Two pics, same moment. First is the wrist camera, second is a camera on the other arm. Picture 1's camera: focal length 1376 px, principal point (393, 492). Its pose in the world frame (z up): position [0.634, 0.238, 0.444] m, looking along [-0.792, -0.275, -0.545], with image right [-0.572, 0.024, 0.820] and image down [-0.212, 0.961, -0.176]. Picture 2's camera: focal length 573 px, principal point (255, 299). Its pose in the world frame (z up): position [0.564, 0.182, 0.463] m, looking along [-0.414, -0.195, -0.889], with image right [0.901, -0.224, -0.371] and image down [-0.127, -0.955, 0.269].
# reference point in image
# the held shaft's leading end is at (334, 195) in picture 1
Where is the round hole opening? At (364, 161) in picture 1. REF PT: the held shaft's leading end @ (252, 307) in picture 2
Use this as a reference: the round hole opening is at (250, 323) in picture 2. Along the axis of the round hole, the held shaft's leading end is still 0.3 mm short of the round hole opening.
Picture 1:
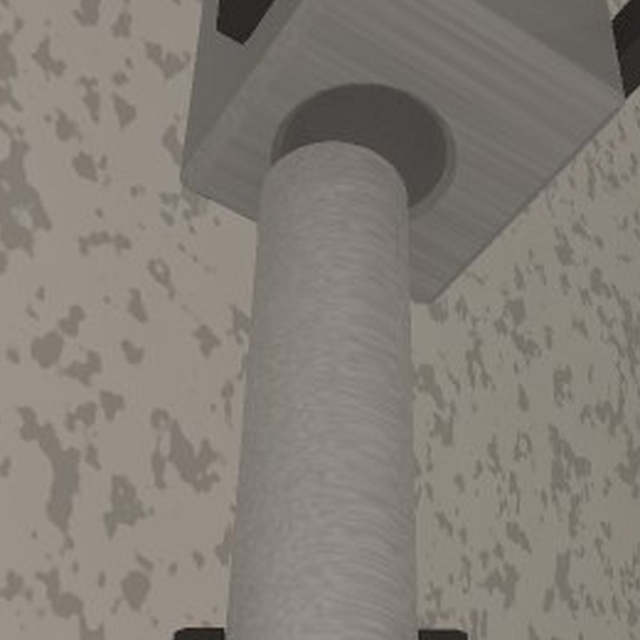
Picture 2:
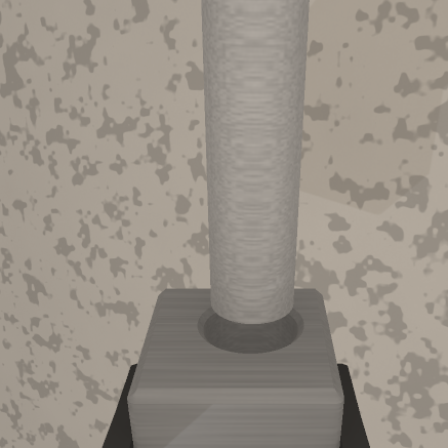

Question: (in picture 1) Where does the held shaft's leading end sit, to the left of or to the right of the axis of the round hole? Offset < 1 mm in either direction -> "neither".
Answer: left
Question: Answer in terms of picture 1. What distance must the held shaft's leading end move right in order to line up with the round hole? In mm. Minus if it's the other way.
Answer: 4
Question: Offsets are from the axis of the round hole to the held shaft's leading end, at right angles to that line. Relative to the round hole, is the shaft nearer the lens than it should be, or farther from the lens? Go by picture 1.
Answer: Farther
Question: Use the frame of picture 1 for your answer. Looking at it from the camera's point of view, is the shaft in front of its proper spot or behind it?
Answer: behind
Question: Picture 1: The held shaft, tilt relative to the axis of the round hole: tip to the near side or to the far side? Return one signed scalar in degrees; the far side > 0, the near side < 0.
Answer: 1.2
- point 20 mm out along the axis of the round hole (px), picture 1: (363, 275)
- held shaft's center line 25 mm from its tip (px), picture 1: (330, 337)
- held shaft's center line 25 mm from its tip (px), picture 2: (253, 199)
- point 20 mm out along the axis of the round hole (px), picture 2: (250, 235)
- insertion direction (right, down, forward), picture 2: [0.00, 0.87, 0.49]
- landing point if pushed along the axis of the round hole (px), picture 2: (252, 308)
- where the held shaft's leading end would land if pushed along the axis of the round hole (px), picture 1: (334, 193)
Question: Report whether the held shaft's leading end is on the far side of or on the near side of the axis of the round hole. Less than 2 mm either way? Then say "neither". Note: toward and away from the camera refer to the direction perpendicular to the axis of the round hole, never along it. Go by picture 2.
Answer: far side
